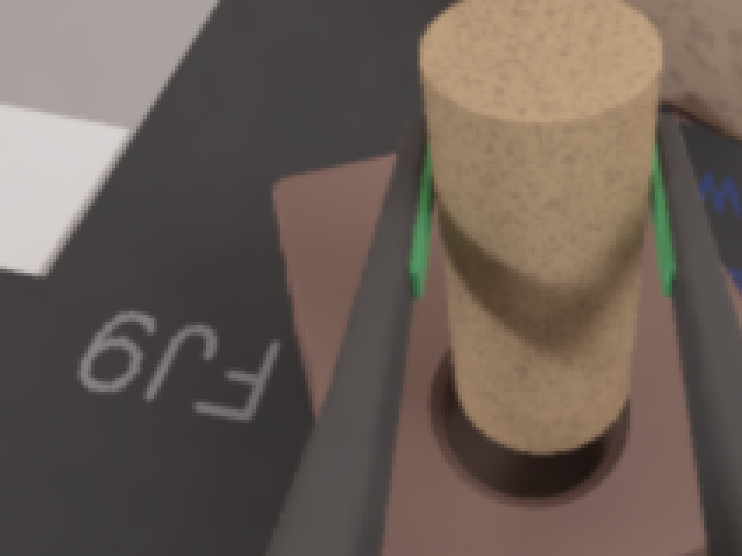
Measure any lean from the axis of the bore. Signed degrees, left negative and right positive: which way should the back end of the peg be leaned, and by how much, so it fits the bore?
+9.3°

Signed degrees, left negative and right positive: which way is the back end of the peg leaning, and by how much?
-9.3°

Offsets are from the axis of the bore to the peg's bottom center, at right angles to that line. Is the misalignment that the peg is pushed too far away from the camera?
Yes

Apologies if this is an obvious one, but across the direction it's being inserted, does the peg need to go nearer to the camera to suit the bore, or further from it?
nearer

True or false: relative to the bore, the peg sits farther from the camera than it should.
True

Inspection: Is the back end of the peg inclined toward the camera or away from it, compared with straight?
The back end is inclined 6.9° away from the camera.

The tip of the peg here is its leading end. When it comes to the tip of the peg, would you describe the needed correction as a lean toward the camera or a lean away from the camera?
Away

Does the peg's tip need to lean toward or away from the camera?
It needs to lean away from the camera.
